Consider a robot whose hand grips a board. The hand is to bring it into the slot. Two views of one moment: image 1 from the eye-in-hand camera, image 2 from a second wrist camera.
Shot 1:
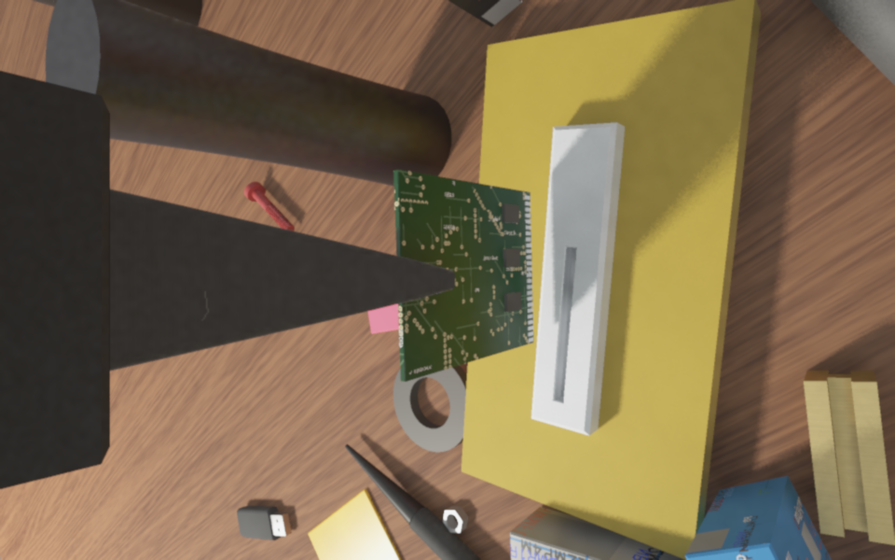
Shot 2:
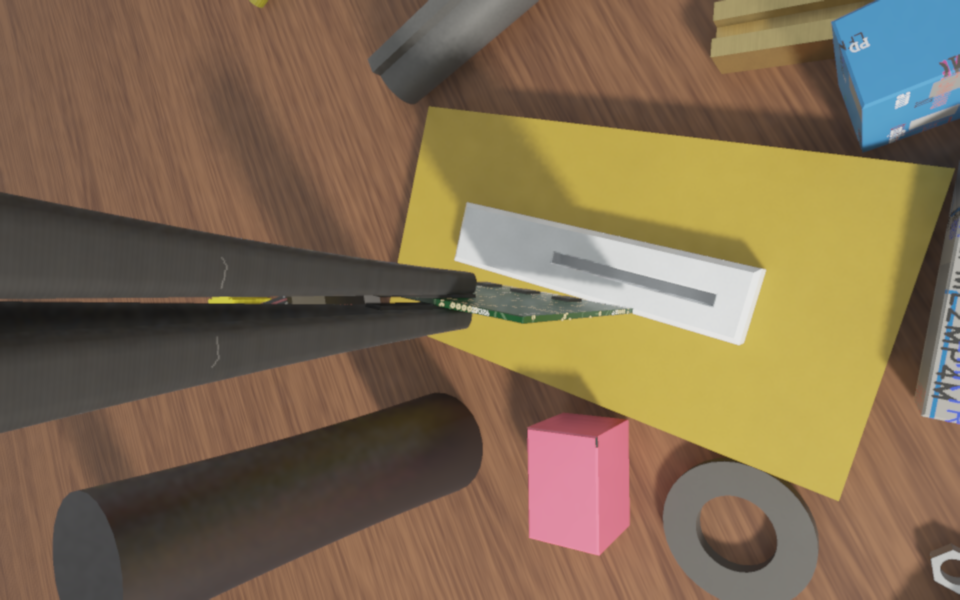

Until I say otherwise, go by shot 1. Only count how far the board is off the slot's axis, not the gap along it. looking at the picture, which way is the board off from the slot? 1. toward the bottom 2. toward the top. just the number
2
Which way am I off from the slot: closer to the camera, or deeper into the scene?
Deeper into the scene.
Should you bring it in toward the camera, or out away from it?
In toward the camera
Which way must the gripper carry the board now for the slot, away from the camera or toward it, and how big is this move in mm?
Toward the camera, 6.0 mm.
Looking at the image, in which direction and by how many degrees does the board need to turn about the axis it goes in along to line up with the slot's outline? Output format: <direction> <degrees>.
clockwise 6
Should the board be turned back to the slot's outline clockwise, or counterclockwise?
clockwise
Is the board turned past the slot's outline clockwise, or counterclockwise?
counterclockwise
